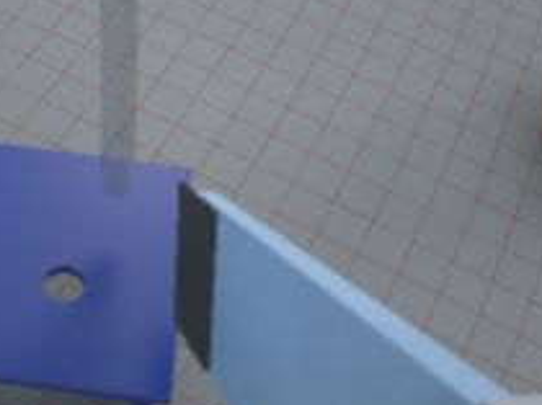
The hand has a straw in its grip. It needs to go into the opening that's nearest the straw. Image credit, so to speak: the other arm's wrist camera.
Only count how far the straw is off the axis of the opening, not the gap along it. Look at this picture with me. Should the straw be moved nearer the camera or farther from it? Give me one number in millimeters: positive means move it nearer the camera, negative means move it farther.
+12.6 mm
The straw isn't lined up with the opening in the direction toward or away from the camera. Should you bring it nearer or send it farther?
Nearer
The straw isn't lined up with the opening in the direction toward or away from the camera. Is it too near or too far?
Too far
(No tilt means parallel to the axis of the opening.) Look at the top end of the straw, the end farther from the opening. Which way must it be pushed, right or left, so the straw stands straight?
Right
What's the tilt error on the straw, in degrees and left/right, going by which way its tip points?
5° right
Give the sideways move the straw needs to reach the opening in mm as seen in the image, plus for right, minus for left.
-6.6 mm
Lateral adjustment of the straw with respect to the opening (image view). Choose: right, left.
Left
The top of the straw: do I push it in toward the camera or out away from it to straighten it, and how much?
In toward the camera, 11 degrees
